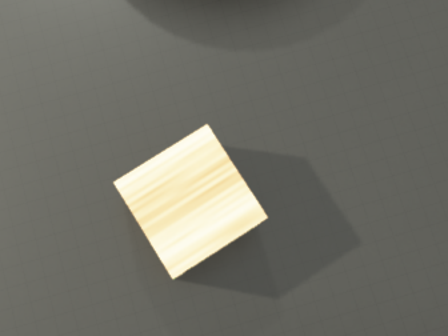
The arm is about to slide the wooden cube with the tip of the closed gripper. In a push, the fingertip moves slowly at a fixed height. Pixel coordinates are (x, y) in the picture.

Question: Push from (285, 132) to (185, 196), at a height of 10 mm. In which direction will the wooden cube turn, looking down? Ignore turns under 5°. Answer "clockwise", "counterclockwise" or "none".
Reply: counterclockwise
